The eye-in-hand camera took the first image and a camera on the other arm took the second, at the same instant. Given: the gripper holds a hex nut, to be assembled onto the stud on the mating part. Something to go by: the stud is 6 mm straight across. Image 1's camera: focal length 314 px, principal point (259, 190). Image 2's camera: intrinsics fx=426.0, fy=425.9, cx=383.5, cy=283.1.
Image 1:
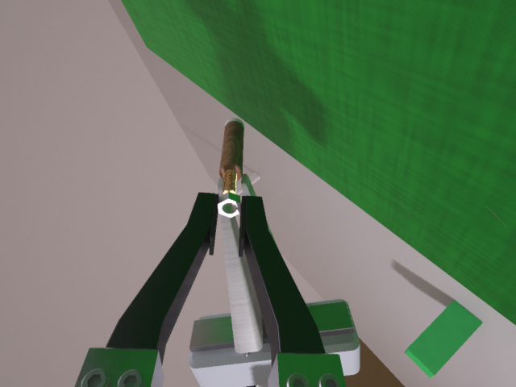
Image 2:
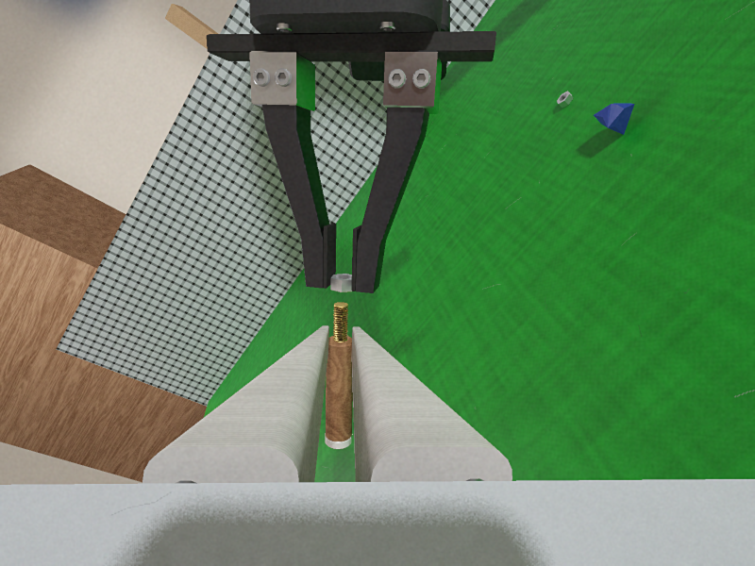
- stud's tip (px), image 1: (229, 194)
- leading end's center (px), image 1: (230, 200)
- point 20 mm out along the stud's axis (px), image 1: (226, 225)
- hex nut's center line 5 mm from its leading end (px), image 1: (229, 208)
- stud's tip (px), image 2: (341, 304)
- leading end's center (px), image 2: (343, 289)
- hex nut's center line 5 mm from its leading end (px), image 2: (343, 277)
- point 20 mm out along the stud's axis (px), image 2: (341, 256)
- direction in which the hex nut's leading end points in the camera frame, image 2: [-0.04, 0.96, 0.27]
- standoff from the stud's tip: 6 mm
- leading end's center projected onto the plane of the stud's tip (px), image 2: (343, 303)
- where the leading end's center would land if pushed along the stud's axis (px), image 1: (230, 191)

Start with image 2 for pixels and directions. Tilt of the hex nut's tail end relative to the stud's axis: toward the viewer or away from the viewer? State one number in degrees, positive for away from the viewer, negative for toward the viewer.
0.0

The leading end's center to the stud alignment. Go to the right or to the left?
left

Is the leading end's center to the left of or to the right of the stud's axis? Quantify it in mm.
1 mm right

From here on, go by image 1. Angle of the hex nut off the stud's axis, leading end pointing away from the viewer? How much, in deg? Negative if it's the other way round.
0.0
